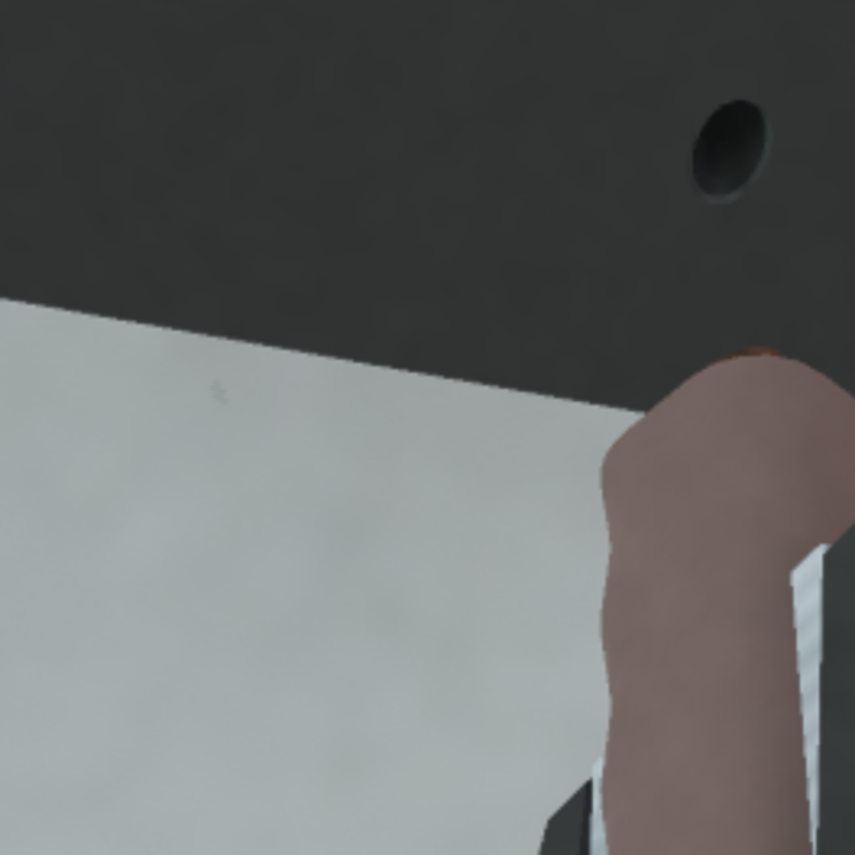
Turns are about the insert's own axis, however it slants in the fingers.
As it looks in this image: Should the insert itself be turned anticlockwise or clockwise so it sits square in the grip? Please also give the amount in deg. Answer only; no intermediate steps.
Anticlockwise, 9 degrees

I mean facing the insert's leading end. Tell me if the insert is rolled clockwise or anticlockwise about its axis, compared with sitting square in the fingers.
Anticlockwise

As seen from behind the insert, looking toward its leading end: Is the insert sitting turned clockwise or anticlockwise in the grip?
Clockwise
